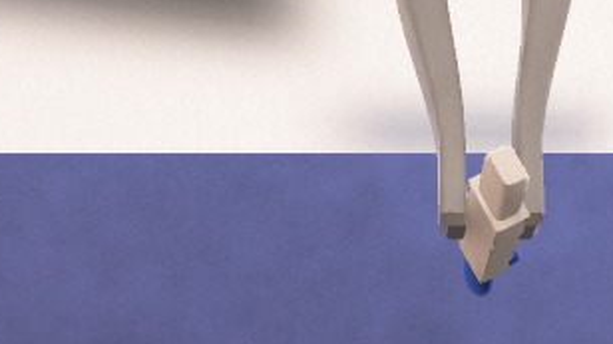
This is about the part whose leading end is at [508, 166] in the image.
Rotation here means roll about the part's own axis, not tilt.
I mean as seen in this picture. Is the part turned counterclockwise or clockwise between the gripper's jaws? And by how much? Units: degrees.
Counterclockwise, 26.5°
